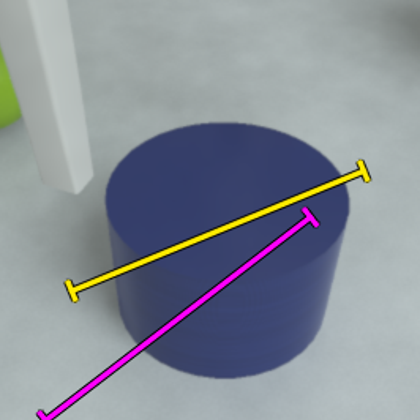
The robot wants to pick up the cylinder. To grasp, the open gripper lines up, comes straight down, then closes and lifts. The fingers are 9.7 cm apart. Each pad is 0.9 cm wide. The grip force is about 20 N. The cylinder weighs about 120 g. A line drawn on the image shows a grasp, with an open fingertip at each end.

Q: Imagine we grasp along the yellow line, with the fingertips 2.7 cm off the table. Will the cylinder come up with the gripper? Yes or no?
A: Yes
